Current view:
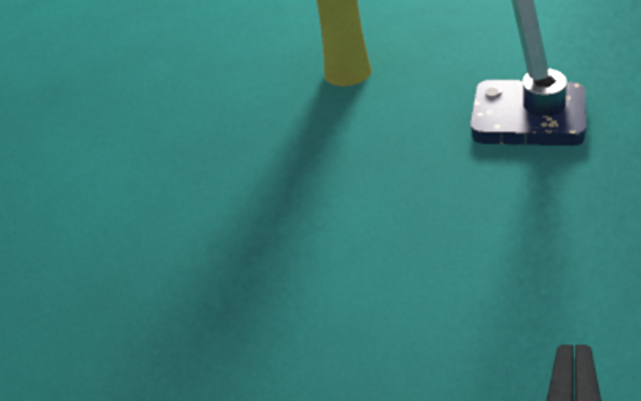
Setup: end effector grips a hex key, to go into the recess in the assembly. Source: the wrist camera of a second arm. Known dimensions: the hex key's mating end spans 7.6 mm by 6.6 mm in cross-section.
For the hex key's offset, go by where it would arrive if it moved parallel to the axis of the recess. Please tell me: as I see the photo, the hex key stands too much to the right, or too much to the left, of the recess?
Too much to the left
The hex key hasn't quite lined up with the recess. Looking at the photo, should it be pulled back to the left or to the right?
It should be pulled back to the right.
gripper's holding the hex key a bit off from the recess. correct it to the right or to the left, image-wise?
to the right
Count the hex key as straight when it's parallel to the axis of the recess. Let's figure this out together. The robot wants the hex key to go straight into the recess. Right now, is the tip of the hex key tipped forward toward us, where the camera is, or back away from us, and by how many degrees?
Forward toward us, 9 degrees.
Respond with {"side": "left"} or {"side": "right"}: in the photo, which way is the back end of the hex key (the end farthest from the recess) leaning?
{"side": "left"}
